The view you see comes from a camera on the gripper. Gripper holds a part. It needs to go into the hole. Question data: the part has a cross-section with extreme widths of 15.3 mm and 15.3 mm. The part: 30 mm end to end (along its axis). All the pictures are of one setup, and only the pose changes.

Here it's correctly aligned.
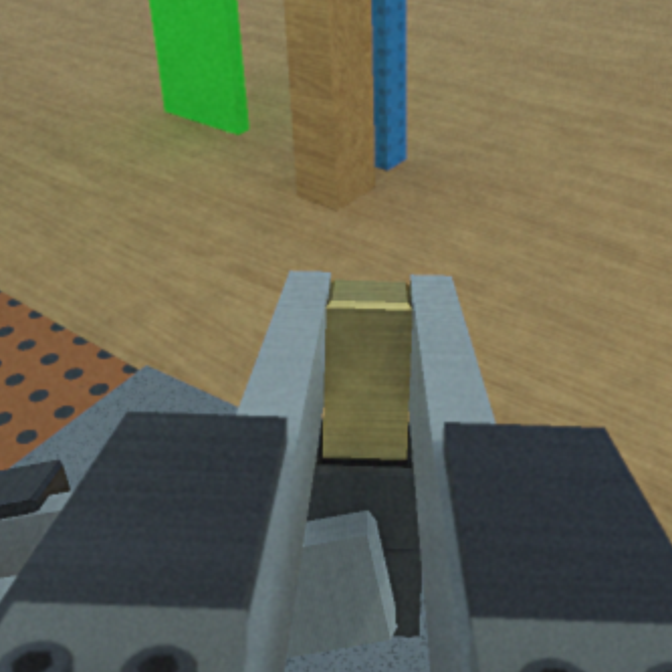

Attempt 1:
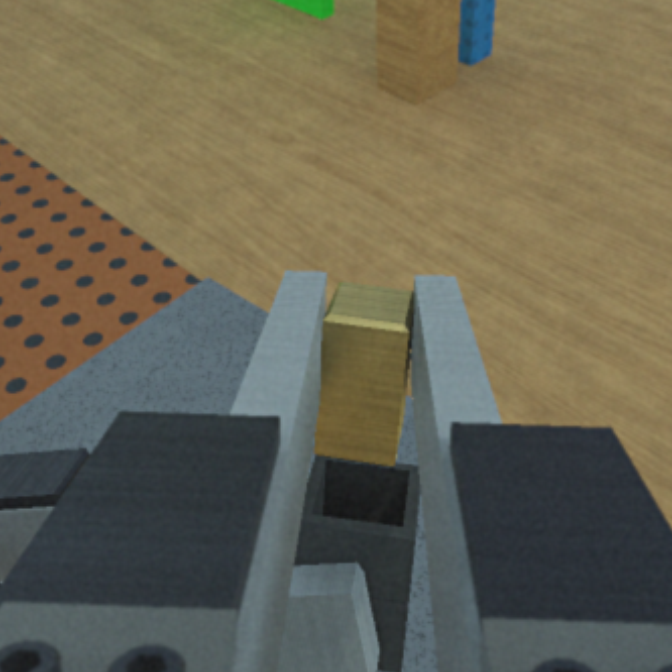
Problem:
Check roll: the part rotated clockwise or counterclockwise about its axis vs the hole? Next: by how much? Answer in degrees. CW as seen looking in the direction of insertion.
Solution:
Clockwise, 2°

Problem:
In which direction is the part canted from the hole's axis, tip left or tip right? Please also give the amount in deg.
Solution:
0°
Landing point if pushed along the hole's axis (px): [356, 480]

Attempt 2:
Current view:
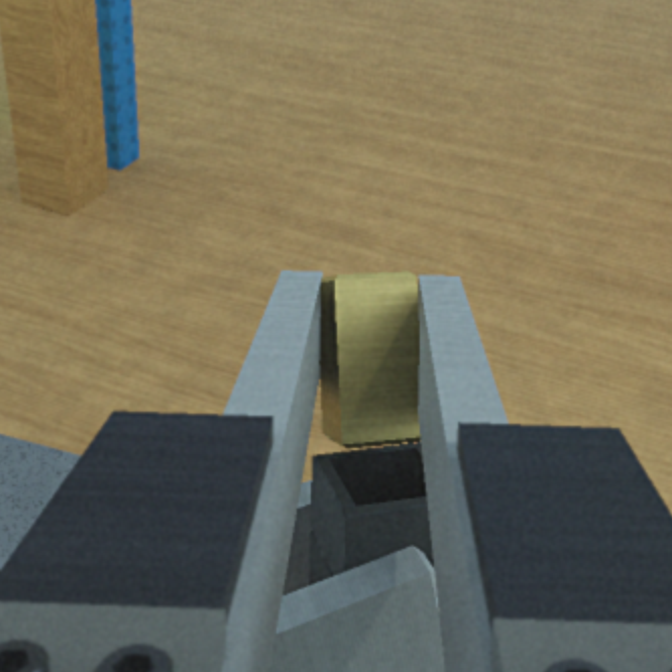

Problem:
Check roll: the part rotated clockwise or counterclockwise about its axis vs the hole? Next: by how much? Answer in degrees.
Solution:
Clockwise, 2°

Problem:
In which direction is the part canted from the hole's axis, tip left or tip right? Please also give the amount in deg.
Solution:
Right, 5°
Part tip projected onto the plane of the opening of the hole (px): [371, 462]

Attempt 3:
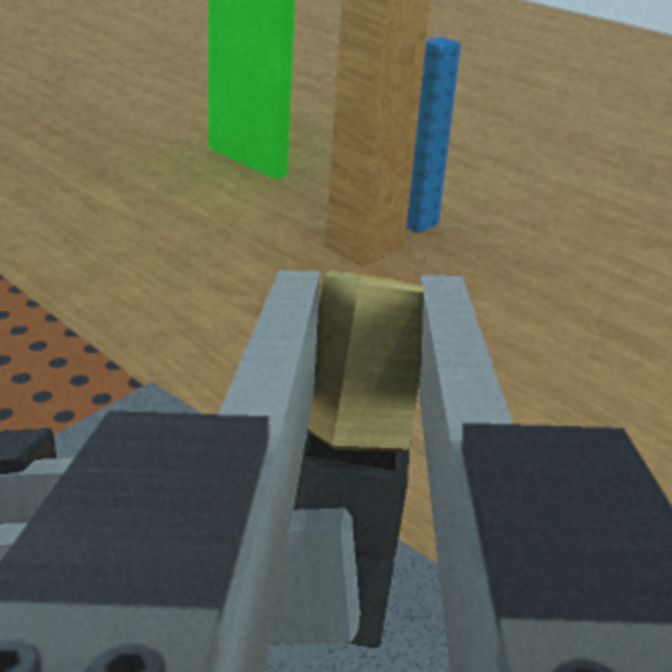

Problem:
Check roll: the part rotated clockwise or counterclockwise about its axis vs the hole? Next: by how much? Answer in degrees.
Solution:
Counterclockwise, 29°

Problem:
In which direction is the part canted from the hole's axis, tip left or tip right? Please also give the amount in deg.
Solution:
0°
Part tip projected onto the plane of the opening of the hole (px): [349, 454]

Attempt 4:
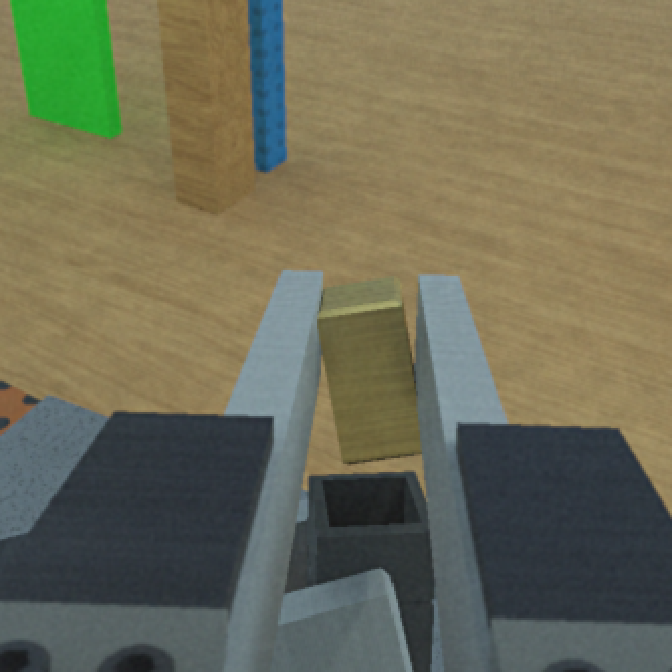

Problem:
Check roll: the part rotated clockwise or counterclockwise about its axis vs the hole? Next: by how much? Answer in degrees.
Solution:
Clockwise, 9°

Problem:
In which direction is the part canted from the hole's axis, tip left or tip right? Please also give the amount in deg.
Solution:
Right, 11°
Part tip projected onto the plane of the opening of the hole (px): [382, 502]

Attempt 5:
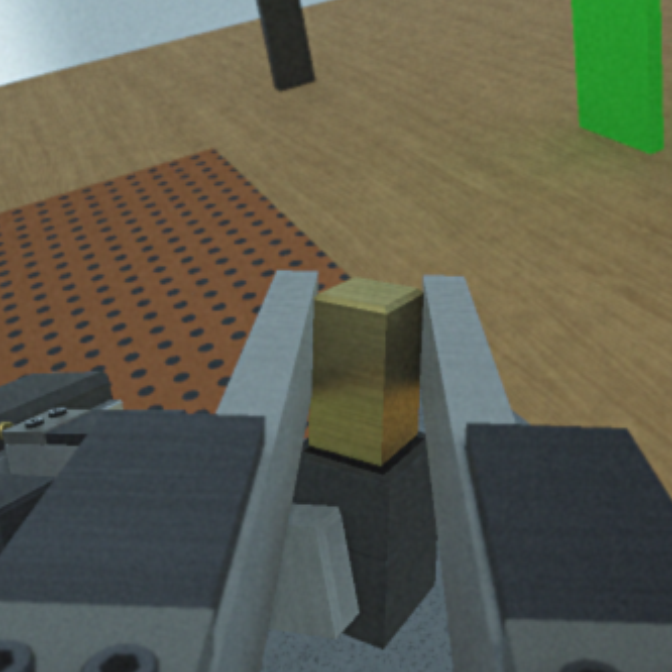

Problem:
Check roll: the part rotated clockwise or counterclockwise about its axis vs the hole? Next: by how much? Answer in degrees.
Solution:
0°

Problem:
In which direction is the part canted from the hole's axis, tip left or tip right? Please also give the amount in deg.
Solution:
0°
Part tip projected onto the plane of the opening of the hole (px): [364, 445]

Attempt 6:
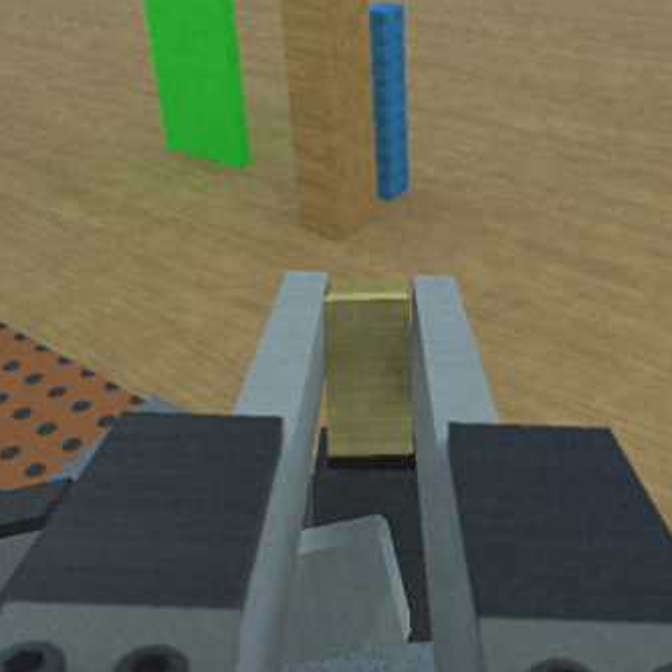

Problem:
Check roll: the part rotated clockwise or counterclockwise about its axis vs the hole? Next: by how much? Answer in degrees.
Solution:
0°

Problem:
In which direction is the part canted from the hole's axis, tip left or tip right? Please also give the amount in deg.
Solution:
Right, 2°
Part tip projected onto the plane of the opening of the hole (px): [371, 456]

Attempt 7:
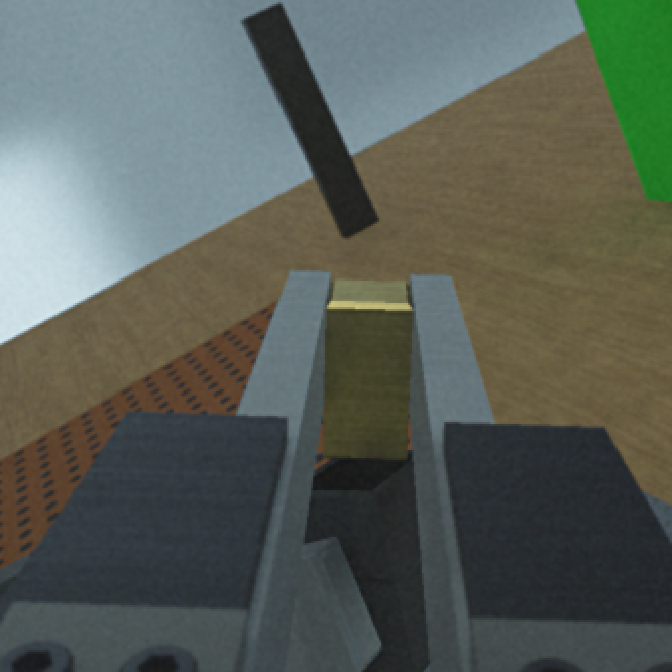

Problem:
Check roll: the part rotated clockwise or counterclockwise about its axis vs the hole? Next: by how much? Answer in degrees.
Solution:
Counterclockwise, 31°

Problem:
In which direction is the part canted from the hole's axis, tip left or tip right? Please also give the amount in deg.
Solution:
Left, 13°
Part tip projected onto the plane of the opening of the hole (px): [369, 463]
